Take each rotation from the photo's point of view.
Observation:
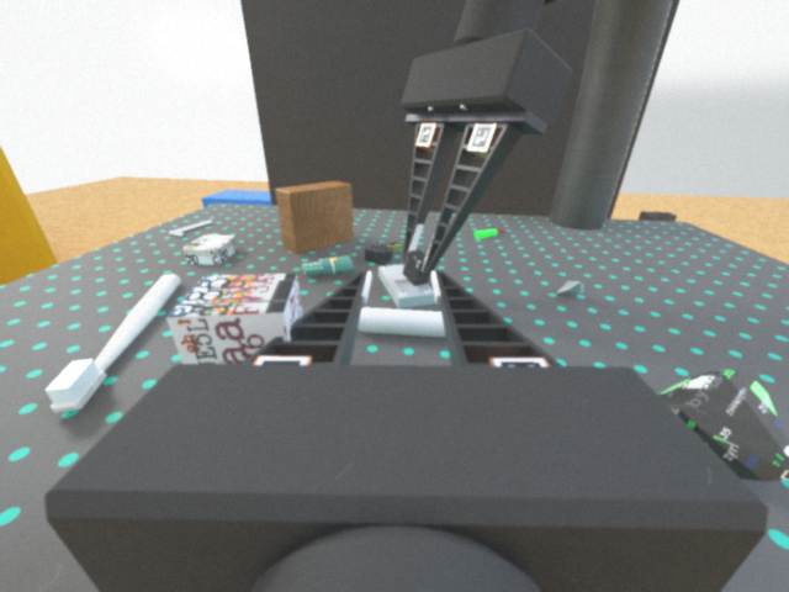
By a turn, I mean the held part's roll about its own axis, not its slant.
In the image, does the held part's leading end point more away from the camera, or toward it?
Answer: away

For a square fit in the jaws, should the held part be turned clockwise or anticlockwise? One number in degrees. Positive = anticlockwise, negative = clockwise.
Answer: 0
